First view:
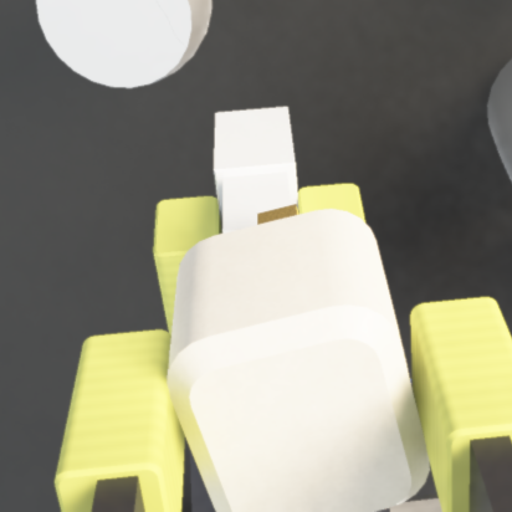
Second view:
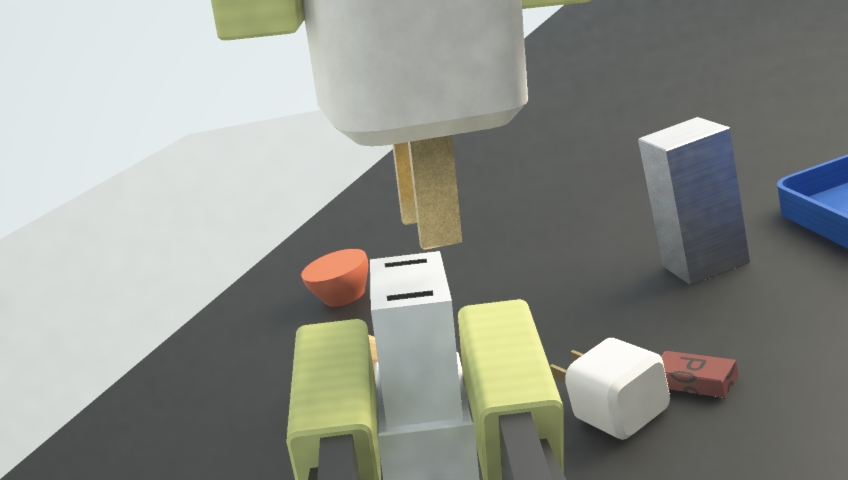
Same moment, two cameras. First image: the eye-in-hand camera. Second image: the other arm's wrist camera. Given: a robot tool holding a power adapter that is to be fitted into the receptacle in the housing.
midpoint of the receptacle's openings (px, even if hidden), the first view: [263, 277]
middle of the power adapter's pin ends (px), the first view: [287, 245]
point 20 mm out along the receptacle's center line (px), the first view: [267, 348]
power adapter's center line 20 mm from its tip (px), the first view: [293, 315]
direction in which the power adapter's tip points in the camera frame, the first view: [-0.09, -0.47, 0.88]
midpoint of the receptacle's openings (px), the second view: [407, 278]
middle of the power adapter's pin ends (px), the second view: [430, 232]
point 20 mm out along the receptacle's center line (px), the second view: [393, 150]
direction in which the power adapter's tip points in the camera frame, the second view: [0.11, 0.93, 0.34]
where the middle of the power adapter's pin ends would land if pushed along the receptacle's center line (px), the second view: [433, 255]
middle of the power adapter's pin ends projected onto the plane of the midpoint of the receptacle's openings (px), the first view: [286, 233]
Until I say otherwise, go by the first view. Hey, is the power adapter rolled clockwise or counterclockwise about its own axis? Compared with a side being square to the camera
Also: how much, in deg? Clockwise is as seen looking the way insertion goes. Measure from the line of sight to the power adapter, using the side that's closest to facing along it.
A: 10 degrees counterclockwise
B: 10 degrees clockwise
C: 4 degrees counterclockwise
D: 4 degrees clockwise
A
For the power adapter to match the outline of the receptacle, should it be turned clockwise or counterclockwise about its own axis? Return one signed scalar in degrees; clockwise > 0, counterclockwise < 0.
10
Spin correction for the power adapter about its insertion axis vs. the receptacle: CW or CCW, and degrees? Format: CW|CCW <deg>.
CW 10
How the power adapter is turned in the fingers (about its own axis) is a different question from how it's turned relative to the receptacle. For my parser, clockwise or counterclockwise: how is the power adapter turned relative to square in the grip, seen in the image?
counterclockwise
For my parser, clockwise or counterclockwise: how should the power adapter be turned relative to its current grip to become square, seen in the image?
clockwise
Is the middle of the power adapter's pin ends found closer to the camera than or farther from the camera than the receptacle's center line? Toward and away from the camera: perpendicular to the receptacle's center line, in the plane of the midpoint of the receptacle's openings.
closer
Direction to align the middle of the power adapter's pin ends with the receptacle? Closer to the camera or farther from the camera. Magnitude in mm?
8.2 mm farther
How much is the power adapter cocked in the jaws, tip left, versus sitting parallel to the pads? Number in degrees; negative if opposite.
-1
